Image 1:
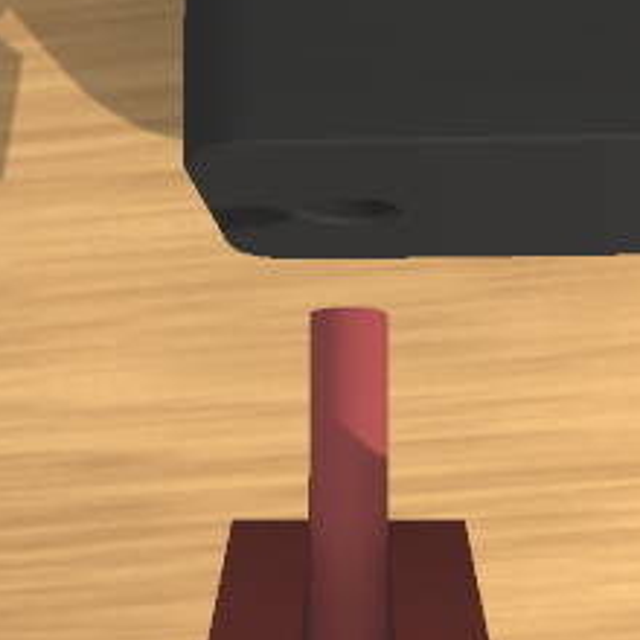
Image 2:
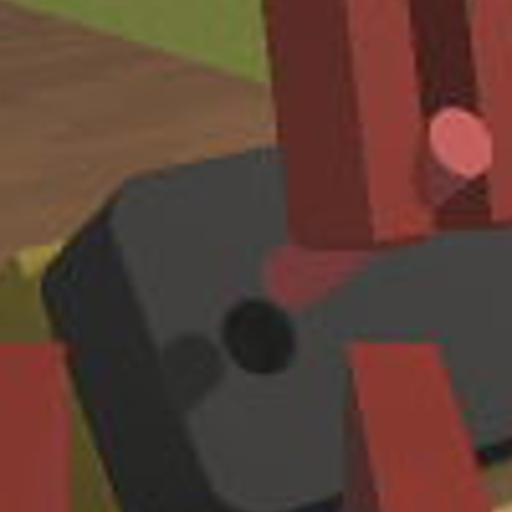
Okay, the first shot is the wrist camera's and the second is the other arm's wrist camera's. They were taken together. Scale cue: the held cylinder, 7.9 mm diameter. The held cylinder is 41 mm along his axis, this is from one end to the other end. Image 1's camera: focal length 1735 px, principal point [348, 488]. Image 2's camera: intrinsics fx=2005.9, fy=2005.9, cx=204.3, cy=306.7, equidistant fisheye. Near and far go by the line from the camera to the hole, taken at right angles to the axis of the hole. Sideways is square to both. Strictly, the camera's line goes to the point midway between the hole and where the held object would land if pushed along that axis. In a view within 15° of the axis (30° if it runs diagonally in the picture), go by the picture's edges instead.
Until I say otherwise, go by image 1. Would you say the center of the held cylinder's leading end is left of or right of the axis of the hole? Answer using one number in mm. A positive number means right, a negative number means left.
-0.1

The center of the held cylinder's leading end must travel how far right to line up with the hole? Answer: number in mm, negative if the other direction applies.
0.1

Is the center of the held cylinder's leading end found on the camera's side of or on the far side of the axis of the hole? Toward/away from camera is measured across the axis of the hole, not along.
camera's side
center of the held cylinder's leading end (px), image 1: [348, 314]
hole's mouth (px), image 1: [349, 212]
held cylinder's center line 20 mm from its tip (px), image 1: [348, 512]
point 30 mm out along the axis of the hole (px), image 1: [349, 501]
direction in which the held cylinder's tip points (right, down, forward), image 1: [0.00, -1.00, 0.09]
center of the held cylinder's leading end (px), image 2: [290, 278]
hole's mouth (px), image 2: [259, 336]
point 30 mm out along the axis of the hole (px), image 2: [373, 248]
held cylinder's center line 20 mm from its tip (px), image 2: [368, 216]
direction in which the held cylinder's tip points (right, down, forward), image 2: [-0.41, 0.35, 0.84]
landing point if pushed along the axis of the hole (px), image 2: [250, 311]
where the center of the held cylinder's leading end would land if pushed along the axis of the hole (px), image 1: [348, 203]

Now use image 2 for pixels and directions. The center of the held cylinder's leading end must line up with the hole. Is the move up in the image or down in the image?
down
